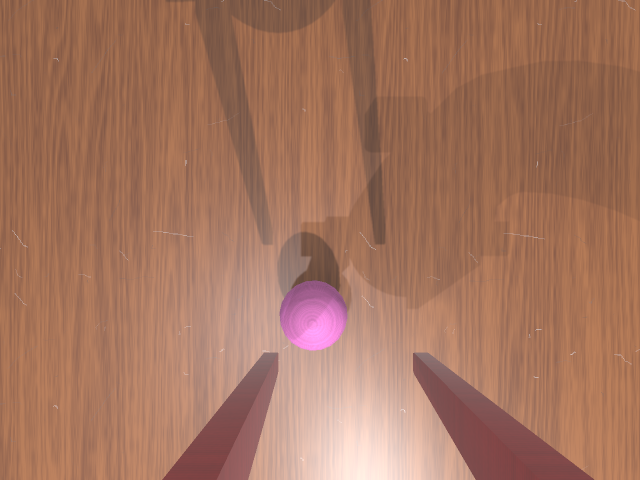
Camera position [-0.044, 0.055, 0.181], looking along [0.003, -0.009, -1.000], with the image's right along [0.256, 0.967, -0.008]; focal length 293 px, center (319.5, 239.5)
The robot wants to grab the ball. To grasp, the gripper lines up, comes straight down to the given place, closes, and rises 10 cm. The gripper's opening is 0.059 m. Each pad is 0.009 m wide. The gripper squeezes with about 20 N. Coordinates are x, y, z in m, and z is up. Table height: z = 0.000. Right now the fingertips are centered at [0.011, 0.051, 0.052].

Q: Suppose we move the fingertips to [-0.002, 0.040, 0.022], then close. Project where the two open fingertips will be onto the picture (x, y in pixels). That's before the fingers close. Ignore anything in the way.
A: [259, 319] and [368, 318]

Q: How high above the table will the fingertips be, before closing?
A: 0.022 m

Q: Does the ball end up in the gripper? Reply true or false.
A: true
